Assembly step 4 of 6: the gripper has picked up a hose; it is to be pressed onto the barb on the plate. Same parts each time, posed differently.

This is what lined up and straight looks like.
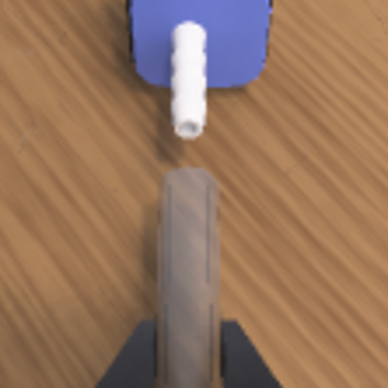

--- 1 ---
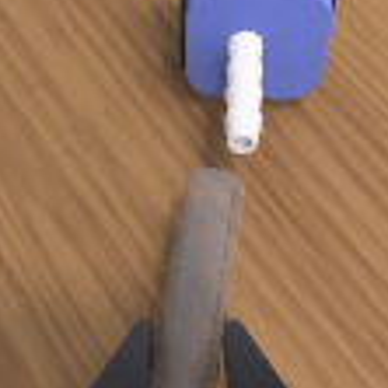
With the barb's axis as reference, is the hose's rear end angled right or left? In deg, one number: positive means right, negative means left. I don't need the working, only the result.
-5
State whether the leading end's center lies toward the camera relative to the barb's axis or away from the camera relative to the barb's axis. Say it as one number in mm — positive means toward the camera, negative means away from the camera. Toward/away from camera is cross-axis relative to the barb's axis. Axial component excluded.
-4.7
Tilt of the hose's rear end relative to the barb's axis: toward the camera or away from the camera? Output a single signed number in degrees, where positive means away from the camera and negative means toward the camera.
0
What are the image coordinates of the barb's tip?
(242,143)
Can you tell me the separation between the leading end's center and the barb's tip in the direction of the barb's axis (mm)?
6.7 mm
